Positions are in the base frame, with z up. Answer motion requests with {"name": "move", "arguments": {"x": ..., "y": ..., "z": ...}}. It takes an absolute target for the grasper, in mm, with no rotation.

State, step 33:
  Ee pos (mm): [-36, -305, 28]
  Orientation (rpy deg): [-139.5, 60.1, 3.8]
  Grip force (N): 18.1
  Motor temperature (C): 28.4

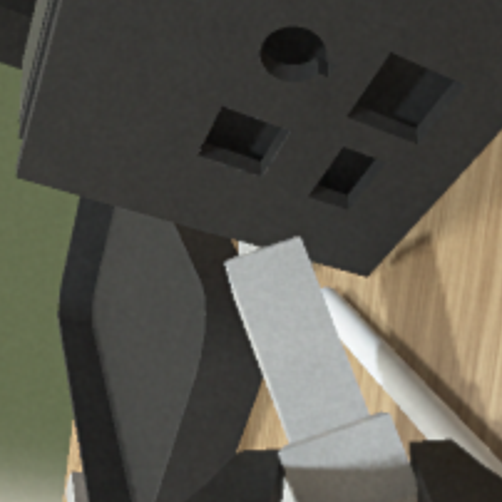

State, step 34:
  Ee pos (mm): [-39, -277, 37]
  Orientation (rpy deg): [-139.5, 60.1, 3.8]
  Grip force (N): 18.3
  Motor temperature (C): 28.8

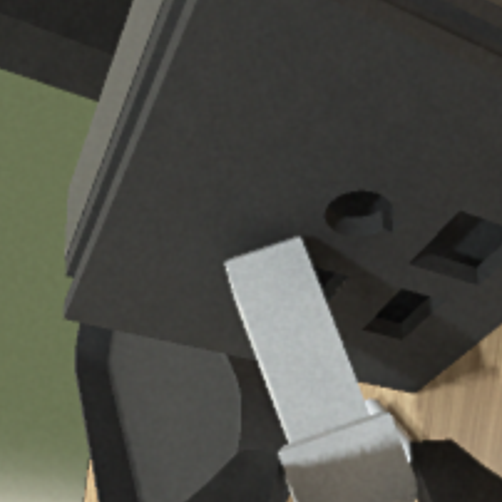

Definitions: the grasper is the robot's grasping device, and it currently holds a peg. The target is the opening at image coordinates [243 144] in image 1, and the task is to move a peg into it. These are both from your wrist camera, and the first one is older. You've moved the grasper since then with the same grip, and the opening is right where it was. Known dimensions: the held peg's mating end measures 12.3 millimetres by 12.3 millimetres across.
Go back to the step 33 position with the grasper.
{"name": "move", "arguments": {"x": -36, "y": -305, "z": 28}}
